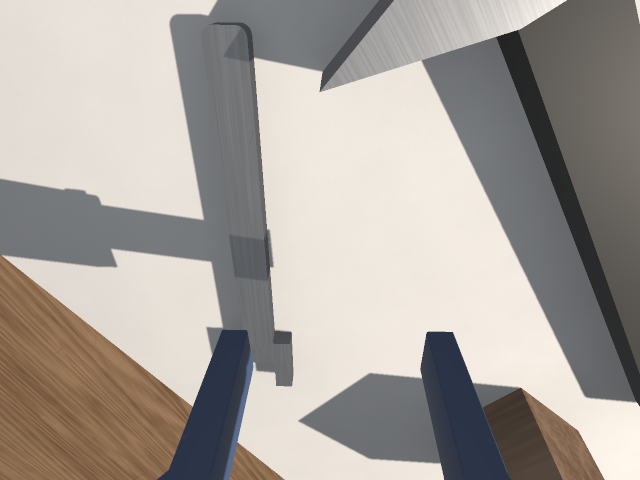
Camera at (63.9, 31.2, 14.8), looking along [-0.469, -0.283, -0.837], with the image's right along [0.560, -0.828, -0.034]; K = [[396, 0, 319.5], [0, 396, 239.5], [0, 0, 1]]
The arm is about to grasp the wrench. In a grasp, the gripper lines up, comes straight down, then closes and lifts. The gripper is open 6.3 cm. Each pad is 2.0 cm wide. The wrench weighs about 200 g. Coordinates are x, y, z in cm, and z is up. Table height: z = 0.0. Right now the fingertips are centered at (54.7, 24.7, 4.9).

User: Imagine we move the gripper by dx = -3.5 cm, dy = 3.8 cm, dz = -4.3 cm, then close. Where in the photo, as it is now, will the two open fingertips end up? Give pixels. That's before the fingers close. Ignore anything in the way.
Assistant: (162, 287) and (294, 287)

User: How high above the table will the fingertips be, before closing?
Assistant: 0.5 cm

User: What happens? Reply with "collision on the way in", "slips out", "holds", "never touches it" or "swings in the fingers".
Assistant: holds

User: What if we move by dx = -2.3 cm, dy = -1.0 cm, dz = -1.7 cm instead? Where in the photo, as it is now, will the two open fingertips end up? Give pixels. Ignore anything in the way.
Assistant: (252, 358) and (397, 360)

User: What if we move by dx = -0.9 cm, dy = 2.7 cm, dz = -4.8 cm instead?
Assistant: (208, 256) and (346, 256)

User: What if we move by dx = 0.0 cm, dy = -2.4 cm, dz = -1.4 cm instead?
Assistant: (308, 346) and (461, 348)

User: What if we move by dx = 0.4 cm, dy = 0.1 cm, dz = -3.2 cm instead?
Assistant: (266, 285) and (413, 285)

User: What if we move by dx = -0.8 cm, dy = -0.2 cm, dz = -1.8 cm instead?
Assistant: (254, 329) and (406, 330)

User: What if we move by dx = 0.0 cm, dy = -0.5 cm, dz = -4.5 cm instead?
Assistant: (277, 279) and (413, 279)

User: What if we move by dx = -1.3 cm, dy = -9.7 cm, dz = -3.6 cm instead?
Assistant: (412, 384) and (534, 386)
